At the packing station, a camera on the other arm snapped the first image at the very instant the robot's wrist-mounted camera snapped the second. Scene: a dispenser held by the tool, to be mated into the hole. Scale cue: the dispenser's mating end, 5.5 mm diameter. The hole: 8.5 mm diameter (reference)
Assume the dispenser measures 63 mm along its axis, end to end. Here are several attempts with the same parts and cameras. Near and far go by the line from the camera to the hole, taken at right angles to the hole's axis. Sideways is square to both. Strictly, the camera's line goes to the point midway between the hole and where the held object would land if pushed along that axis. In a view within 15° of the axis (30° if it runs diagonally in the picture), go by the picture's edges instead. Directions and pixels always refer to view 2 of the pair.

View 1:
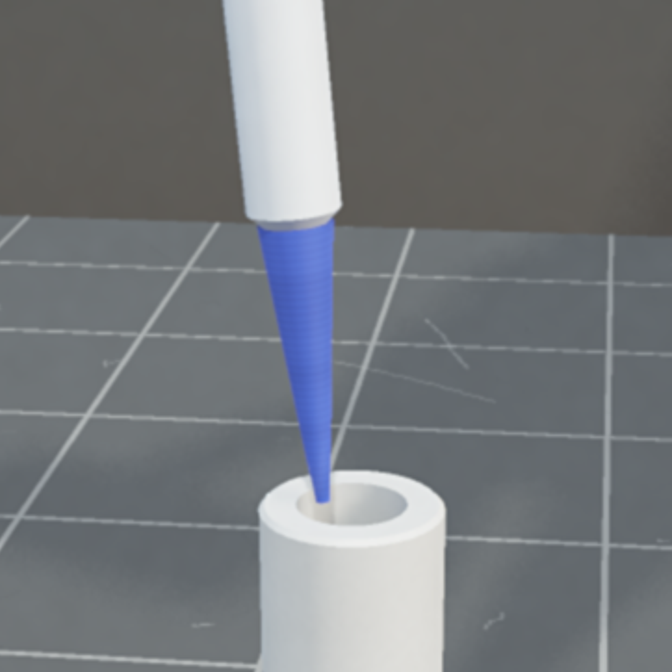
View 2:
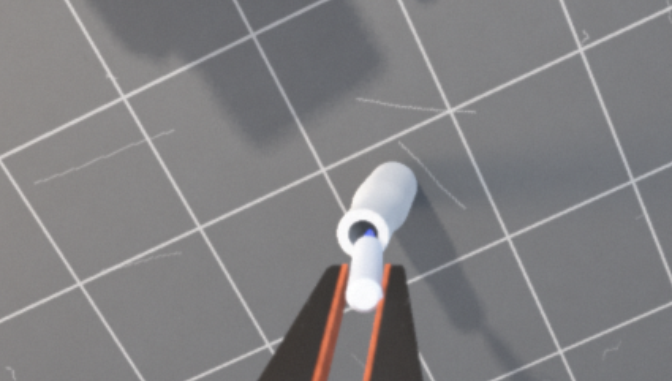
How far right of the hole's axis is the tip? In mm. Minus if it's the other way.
+2
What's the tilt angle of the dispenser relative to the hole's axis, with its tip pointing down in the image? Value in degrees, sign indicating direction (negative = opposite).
0
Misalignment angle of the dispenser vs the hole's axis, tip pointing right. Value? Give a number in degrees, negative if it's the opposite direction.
-6
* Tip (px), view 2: (370, 231)
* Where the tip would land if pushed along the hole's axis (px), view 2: (370, 230)

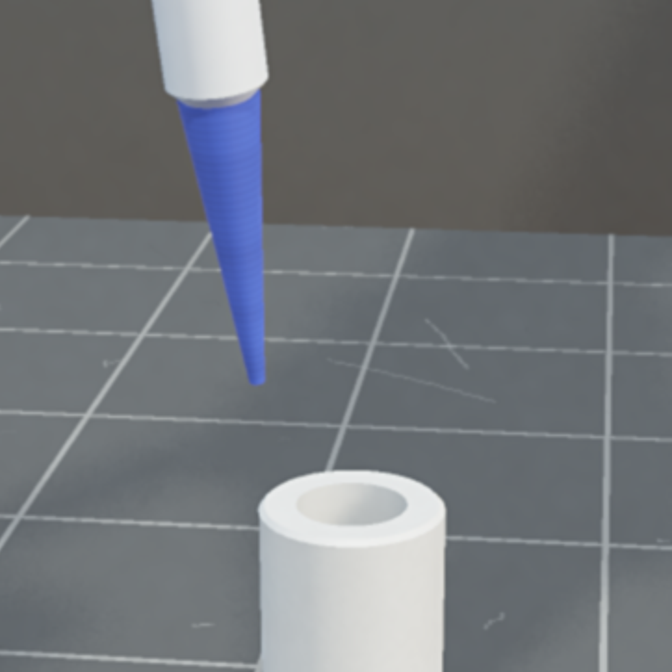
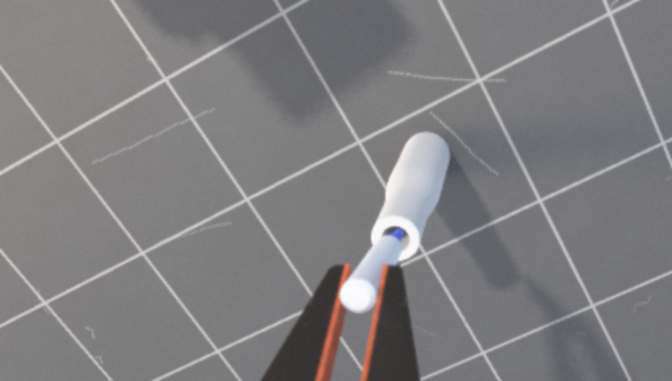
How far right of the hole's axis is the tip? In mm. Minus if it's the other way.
0
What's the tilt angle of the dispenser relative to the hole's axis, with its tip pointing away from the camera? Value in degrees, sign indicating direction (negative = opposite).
+9
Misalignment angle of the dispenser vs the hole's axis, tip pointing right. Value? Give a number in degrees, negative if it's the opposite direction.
+3
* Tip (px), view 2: (400, 230)
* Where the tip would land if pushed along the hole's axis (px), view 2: (405, 215)

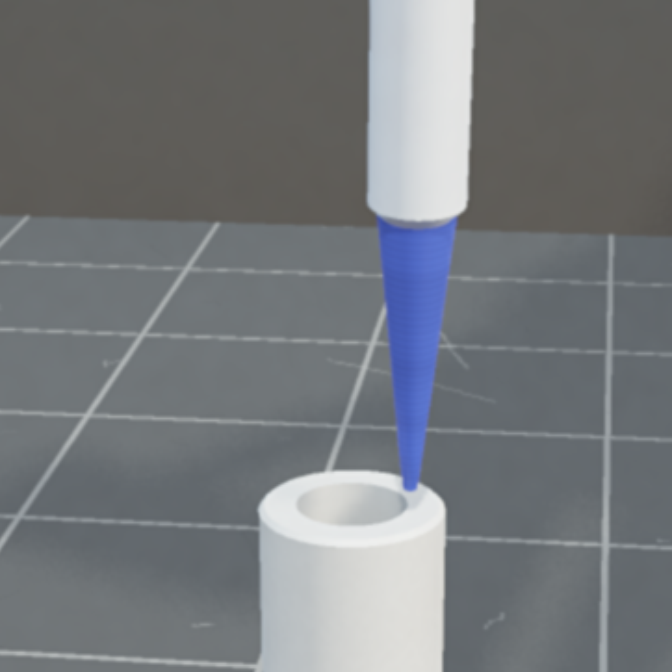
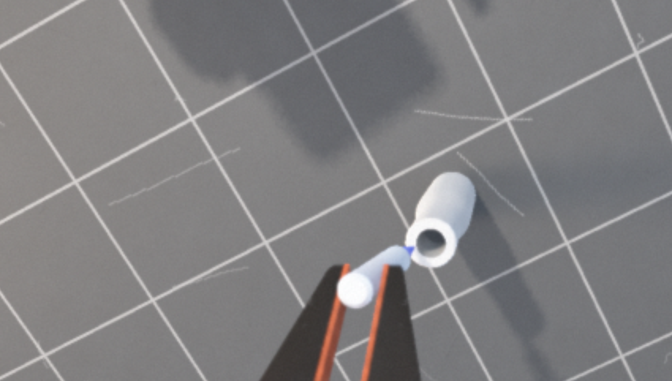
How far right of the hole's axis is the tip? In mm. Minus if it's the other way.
-5
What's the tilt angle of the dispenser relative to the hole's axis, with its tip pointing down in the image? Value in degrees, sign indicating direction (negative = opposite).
+4
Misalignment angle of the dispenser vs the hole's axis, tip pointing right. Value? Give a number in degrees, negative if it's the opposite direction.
+4
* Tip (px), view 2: (413, 247)
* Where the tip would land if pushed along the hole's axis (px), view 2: (414, 245)

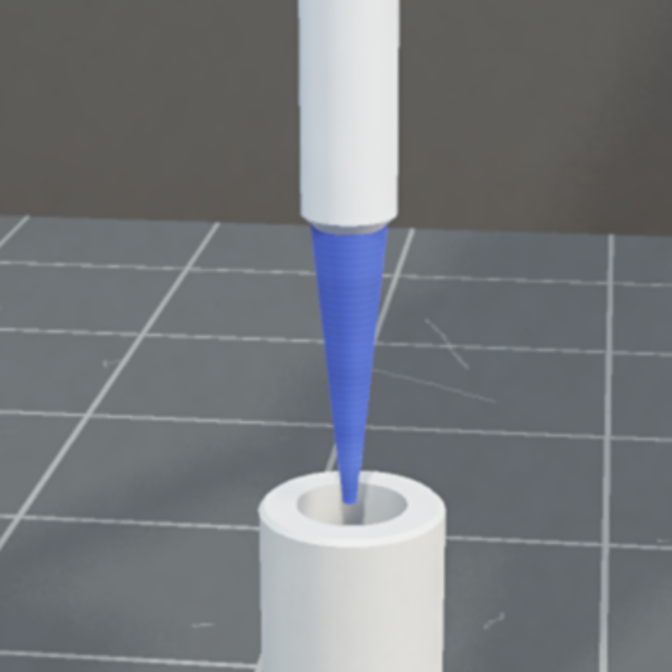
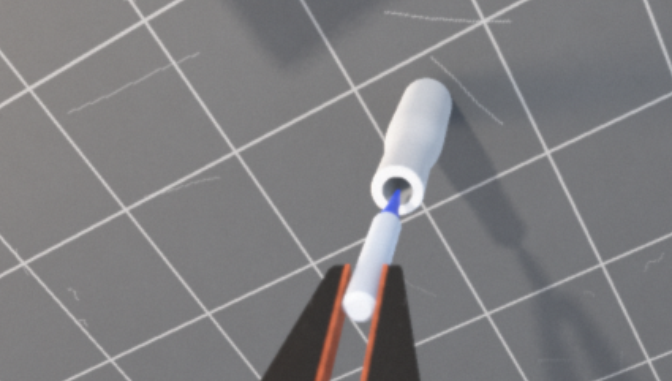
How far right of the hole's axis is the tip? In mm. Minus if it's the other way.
0
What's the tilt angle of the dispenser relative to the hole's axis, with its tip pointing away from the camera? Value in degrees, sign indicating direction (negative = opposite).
0
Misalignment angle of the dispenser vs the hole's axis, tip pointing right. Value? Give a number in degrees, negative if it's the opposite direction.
0
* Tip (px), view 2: (398, 191)
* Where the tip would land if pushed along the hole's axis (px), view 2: (398, 191)

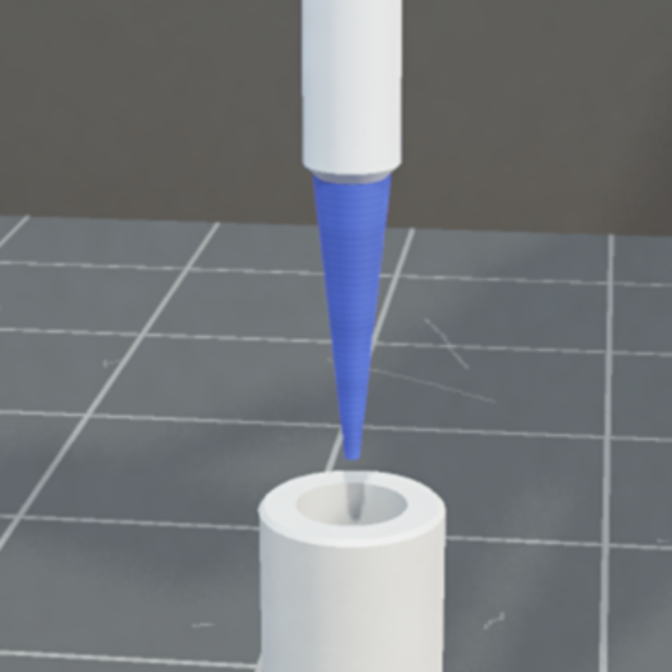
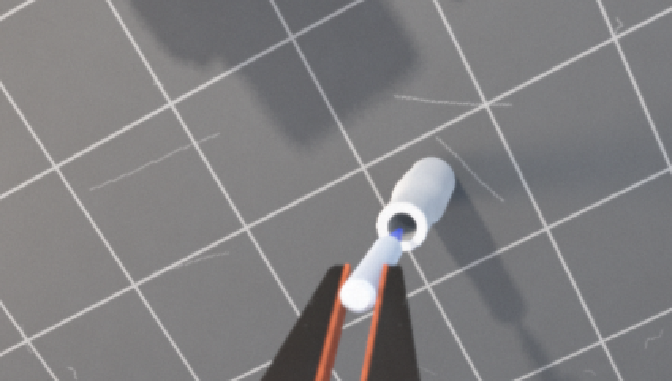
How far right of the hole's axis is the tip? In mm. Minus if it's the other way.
0
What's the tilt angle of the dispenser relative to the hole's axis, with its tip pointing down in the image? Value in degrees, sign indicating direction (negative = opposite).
0
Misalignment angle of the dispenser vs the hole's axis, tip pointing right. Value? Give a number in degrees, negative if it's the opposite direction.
0
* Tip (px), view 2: (400, 230)
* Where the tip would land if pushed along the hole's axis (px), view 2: (402, 227)
